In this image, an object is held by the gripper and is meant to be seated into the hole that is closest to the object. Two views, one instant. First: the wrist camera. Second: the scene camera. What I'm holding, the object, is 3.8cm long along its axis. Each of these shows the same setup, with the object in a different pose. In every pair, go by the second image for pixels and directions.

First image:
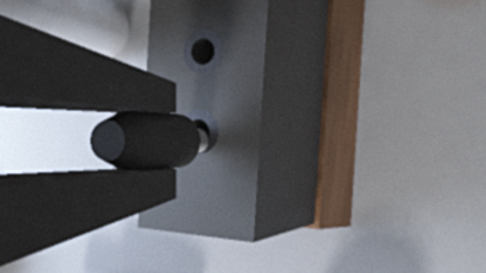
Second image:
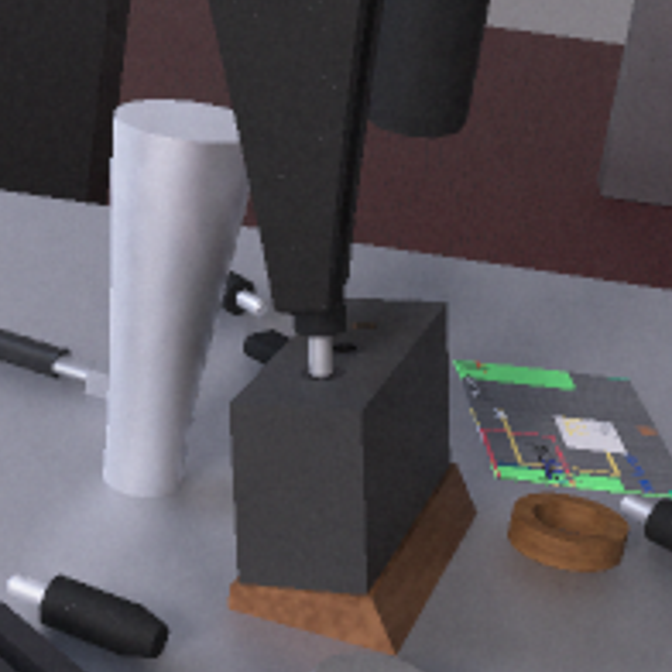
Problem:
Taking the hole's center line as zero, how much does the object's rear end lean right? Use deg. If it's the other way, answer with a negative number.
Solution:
0

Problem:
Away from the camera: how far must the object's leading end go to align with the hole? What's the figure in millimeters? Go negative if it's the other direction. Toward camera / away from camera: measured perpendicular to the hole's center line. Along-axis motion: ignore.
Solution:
2.1

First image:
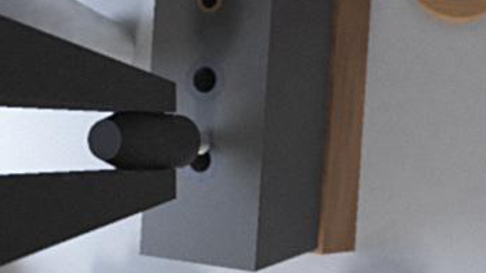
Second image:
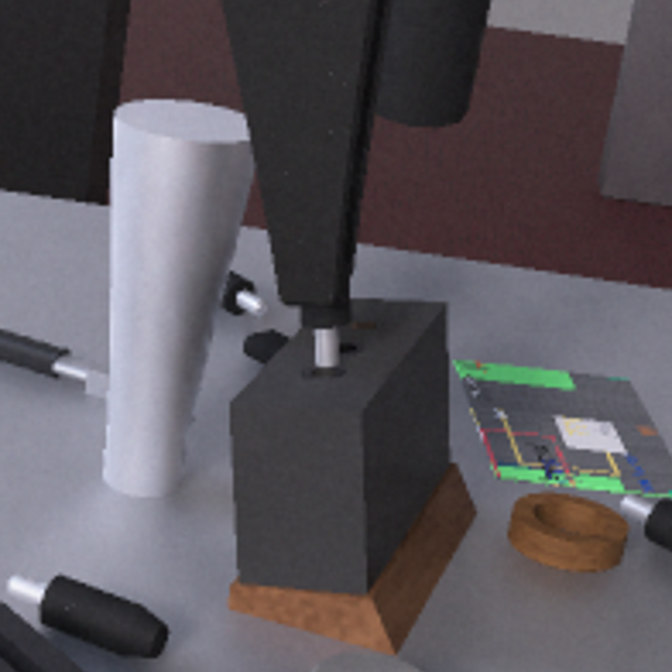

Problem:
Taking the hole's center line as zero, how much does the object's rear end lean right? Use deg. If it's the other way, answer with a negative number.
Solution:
-1

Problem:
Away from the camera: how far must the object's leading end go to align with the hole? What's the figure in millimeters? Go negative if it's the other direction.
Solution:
-4.0

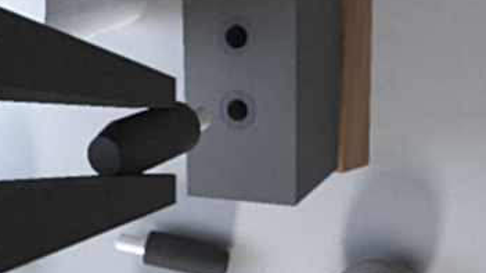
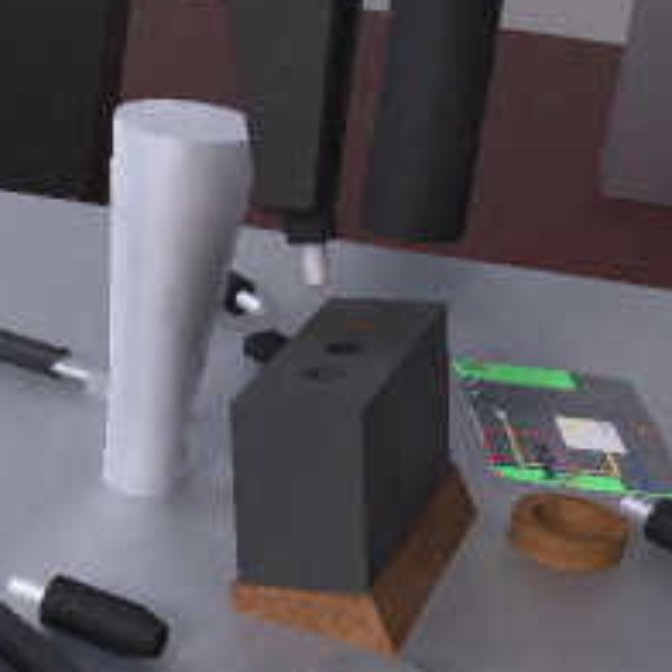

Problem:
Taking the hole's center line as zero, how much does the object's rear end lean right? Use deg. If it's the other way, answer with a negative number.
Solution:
-5

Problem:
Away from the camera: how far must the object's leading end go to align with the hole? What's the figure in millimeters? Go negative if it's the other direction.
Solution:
-1.6

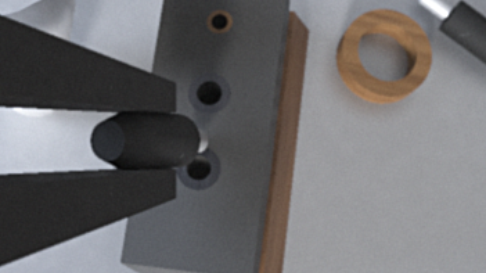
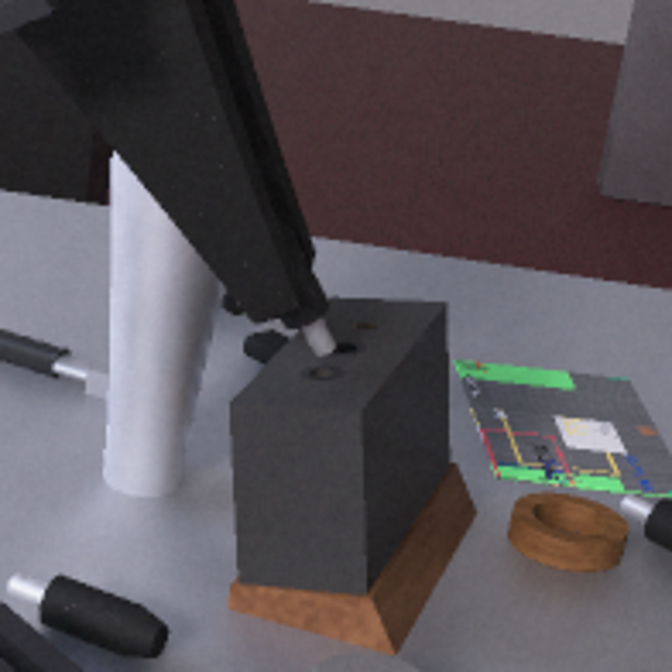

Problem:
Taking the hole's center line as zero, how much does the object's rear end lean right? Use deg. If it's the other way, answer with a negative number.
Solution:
-23

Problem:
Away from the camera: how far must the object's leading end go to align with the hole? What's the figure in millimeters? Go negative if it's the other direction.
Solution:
-5.7
